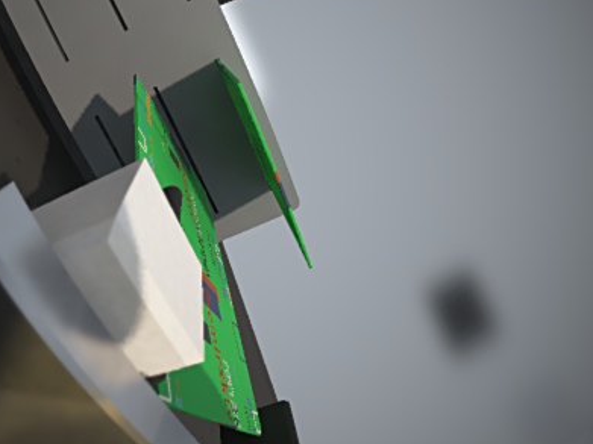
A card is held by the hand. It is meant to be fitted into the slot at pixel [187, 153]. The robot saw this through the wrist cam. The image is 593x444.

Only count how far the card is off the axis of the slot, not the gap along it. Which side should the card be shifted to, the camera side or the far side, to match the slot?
The far side, 9.5 mm.
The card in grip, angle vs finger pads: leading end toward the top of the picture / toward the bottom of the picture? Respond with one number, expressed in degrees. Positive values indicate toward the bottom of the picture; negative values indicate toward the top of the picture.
-26.1
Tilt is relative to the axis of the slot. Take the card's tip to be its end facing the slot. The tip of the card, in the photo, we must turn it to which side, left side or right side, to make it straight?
right
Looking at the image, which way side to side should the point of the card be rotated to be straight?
Right
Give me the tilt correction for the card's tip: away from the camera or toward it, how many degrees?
Away from the camera, 19.1°
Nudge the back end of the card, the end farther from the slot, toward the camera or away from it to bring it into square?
Toward the camera
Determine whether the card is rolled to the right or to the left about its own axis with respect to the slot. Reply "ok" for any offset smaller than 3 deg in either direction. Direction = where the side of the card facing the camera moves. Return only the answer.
ok
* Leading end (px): (174, 140)
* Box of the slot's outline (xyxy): [153, 88, 218, 212]
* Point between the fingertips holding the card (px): (204, 333)
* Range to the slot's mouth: 14.0 cm
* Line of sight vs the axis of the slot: 19.6 deg
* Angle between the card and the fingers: 26.3 deg
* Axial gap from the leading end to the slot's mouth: 14.1 mm
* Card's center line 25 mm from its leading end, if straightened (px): (172, 169)
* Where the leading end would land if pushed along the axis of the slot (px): (174, 128)
